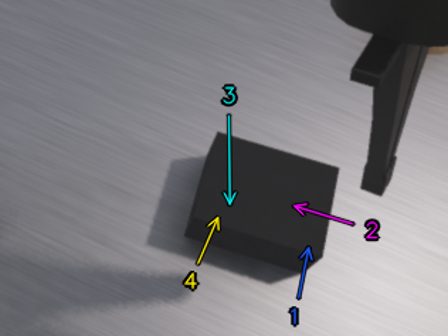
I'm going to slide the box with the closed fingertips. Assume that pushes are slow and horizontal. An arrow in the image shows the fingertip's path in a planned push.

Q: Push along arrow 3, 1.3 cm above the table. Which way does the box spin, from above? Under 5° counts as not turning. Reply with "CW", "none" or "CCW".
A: CCW
